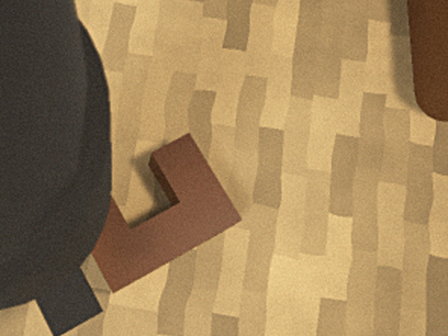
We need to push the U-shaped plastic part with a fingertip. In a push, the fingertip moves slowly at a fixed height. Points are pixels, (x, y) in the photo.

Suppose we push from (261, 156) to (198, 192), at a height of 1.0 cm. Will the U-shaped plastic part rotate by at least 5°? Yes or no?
No

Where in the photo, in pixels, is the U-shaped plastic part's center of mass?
(153, 219)

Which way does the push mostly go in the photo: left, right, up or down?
left
